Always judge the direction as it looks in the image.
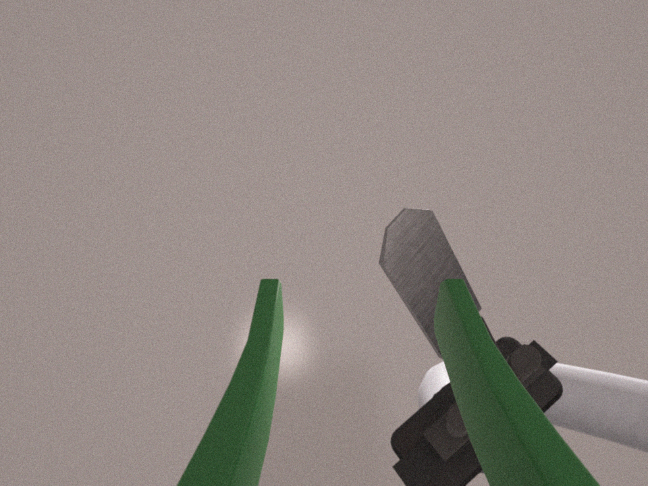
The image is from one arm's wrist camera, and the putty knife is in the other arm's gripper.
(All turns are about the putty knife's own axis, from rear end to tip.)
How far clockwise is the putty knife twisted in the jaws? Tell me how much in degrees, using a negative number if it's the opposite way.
-14

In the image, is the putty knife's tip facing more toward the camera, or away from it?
Toward

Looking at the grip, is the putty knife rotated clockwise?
No
